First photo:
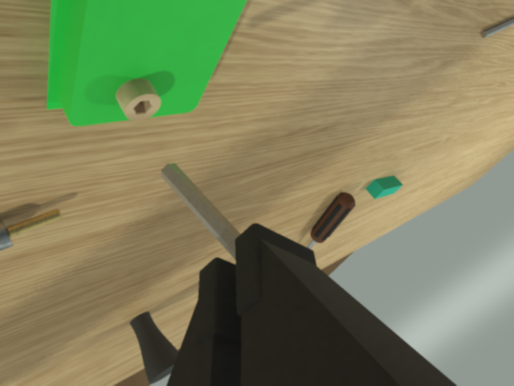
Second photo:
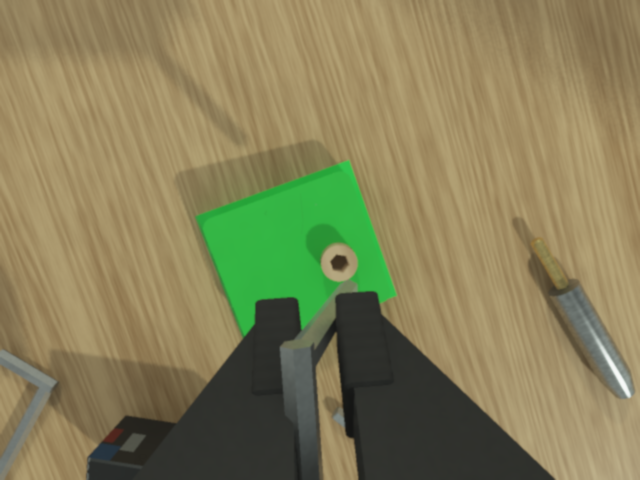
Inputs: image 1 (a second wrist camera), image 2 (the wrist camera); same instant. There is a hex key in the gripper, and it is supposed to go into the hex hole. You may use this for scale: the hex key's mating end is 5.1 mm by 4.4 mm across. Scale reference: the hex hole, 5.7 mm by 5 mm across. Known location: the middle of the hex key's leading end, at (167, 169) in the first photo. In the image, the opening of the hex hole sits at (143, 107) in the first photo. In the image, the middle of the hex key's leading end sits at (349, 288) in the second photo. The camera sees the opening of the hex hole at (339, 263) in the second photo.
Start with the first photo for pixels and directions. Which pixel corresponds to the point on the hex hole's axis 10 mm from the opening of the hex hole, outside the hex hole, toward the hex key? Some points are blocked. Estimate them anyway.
(158, 133)
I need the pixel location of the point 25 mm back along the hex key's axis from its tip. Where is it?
(226, 234)
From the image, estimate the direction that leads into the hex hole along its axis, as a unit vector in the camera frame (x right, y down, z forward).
[-0.52, -0.80, 0.31]
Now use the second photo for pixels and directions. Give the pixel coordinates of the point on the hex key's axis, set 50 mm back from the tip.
(308, 347)
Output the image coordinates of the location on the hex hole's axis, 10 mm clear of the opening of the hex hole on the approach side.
(341, 269)
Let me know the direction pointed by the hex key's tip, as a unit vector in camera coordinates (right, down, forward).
[0.18, -0.07, 0.98]
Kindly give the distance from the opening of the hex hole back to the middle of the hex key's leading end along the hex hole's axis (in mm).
21.8 mm
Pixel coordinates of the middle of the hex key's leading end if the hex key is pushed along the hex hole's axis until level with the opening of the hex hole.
(343, 272)
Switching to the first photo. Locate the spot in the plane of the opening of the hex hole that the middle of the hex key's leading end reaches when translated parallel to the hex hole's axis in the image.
(133, 108)
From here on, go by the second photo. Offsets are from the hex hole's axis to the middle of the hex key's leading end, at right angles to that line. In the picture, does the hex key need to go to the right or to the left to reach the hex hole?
It needs to go to the left.
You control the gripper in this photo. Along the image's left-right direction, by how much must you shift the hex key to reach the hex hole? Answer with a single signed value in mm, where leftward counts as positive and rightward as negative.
+1.1 mm
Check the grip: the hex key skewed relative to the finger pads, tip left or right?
right
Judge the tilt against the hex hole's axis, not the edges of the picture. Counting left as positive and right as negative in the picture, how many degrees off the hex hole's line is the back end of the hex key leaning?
12.0°
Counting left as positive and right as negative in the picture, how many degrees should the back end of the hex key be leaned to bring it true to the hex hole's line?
-12.0°
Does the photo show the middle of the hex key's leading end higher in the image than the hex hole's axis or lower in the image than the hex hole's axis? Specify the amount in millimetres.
lower, 2.9 mm
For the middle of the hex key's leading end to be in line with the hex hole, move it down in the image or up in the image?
up
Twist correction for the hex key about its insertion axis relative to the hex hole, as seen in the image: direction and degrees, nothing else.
counterclockwise 15.9°
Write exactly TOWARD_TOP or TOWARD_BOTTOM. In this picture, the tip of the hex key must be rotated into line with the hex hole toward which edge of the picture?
TOWARD_TOP
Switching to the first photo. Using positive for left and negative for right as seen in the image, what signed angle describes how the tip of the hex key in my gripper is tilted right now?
10.6°
